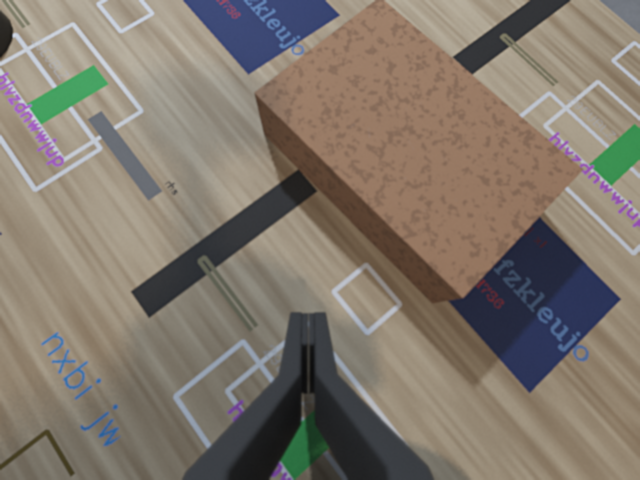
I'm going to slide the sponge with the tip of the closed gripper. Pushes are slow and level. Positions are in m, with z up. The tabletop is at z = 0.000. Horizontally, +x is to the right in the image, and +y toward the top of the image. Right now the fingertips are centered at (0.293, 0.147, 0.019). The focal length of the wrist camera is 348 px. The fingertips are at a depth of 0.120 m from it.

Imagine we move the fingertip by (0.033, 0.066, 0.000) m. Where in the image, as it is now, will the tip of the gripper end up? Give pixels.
(393, 162)

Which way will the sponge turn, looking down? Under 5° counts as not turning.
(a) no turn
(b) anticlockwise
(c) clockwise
a
